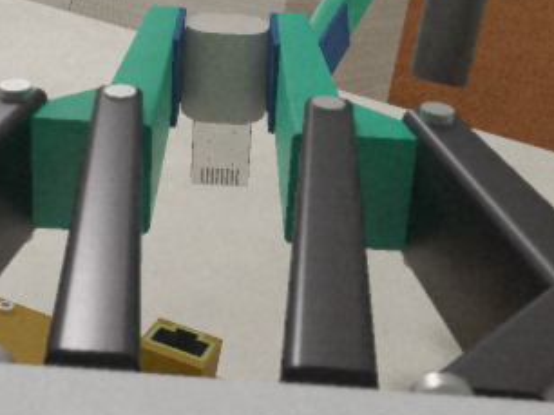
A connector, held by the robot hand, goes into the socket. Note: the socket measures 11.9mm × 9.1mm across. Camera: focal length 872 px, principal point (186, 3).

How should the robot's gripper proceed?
Swing the connector's top 7.3 deg to the right and 10.2 deg further from the camera, pivoting on its leading end. Roll it 17.0 deg clockwise, as seen from its top. Move the connector 1.7 mm to the left and 5.5 mm further from the camera. Then guide it straight in.
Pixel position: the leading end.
(219, 178)
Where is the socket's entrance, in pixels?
(180, 342)
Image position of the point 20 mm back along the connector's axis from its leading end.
(224, 88)
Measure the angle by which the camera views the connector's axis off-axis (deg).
62.6
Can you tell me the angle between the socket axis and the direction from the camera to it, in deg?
62.5
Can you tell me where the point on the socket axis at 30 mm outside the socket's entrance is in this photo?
(205, 210)
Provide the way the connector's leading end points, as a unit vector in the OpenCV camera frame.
[-0.04, 0.96, 0.28]
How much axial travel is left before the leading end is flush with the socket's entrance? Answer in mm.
39.3 mm
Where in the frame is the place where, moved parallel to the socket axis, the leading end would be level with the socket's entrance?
(185, 356)
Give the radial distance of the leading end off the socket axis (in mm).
5.8
